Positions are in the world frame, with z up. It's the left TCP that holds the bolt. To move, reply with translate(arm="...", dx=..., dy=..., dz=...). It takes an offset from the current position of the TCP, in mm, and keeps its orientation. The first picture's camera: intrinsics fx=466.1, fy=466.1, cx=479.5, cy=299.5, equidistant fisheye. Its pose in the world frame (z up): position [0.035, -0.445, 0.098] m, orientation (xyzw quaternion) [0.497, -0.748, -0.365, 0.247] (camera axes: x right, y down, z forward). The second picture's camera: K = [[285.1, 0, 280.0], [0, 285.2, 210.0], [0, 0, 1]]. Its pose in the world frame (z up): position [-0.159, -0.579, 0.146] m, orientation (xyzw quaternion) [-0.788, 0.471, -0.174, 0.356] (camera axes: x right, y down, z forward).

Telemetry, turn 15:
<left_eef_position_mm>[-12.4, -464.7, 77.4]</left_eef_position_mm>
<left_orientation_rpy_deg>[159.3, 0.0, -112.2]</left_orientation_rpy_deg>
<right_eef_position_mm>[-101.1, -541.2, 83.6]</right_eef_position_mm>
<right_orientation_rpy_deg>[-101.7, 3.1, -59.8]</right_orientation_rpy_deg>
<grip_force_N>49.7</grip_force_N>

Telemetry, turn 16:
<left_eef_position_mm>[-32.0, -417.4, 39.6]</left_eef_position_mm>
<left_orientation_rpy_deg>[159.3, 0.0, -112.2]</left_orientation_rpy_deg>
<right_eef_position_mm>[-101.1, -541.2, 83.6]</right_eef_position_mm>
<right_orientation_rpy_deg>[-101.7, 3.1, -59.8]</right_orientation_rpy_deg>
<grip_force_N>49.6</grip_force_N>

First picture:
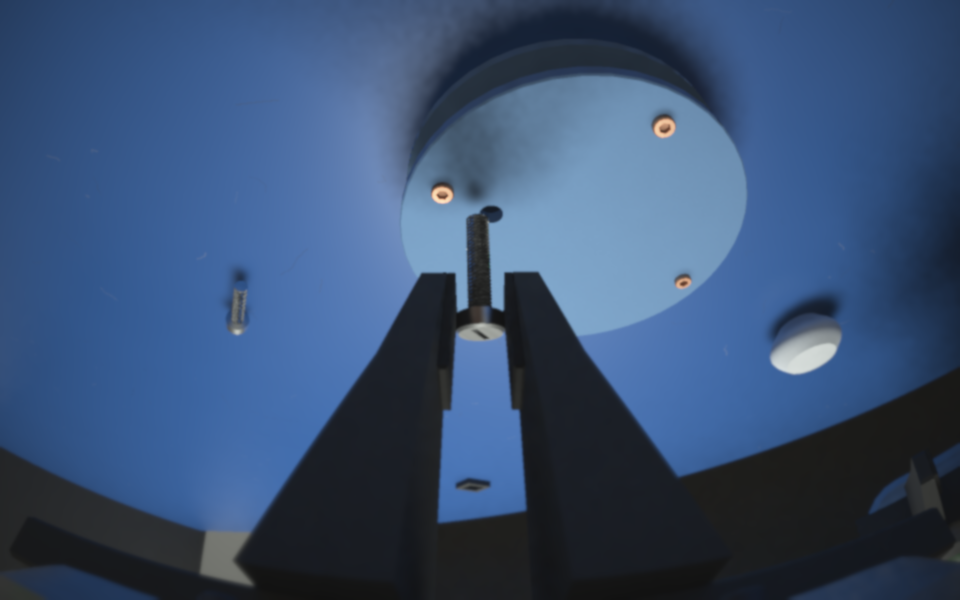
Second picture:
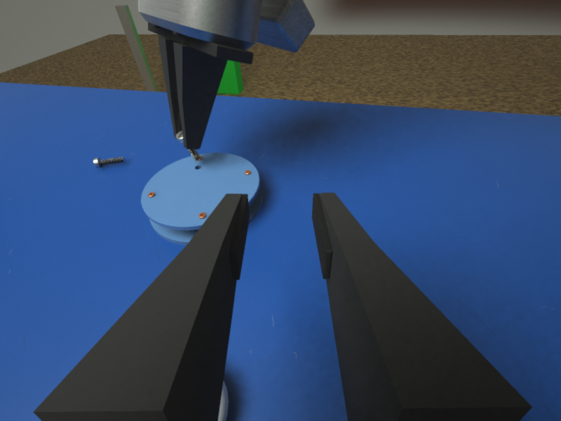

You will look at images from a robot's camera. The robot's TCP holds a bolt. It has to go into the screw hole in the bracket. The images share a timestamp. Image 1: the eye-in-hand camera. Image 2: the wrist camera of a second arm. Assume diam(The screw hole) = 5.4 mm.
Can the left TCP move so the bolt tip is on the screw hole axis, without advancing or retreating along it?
translate(arm="left", dx=-3.8, dy=-1.8, dz=0.0)
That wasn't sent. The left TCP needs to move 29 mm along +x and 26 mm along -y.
translate(arm="left", dx=29.0, dy=-26.0, dz=0.0)
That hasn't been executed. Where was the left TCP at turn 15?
[-12.4, -464.7, 77.4]
